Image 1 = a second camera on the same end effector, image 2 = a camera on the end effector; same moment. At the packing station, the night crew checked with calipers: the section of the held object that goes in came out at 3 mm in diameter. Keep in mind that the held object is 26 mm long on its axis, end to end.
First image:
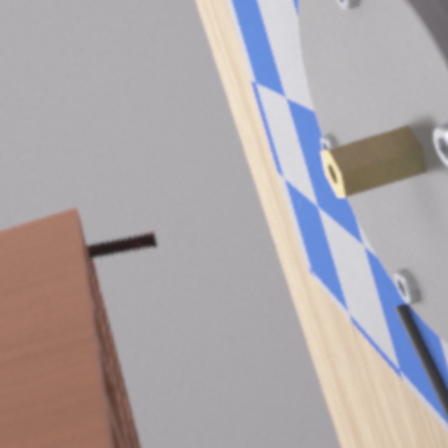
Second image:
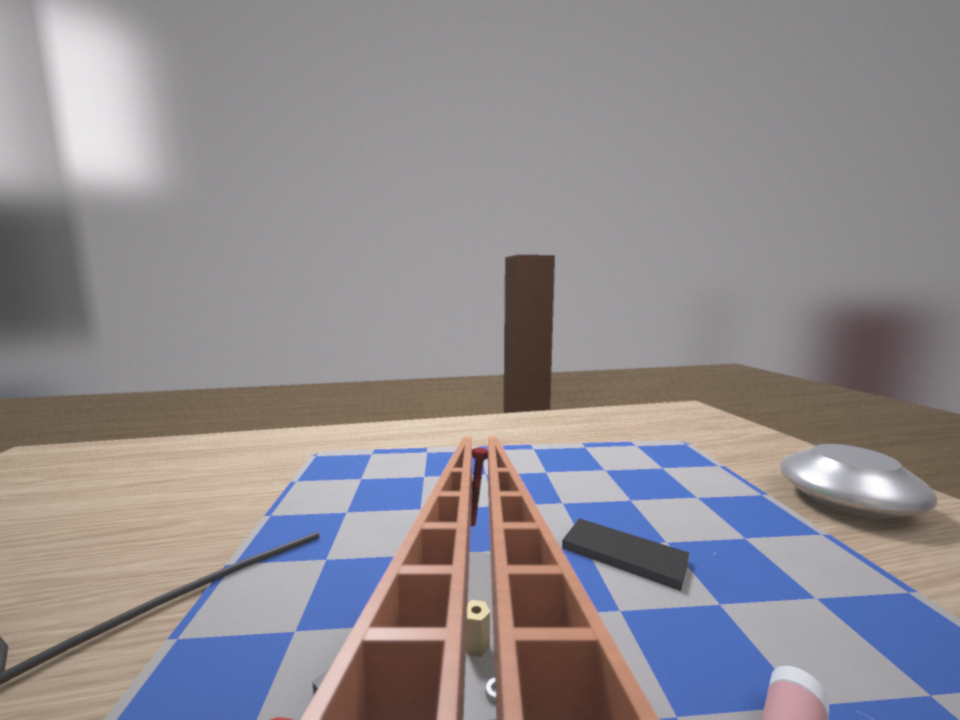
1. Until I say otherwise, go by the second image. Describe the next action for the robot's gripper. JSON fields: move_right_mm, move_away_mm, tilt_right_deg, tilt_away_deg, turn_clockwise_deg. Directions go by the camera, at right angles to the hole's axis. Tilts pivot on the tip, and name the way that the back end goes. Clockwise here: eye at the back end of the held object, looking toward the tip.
{"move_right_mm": 1.5, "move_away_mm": 1.2, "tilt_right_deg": -7, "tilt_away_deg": 0, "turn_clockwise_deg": 0}

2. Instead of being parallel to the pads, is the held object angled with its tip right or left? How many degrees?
left, 7°
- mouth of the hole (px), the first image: [332, 173]
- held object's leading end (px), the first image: [155, 239]
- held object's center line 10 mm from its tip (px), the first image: [98, 250]
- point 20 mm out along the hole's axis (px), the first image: [220, 208]
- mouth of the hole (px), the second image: [476, 609]
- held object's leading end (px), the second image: [471, 524]
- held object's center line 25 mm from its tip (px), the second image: [480, 451]
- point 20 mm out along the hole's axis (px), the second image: [476, 556]
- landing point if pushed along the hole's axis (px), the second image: [471, 612]
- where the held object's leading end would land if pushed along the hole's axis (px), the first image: [337, 184]
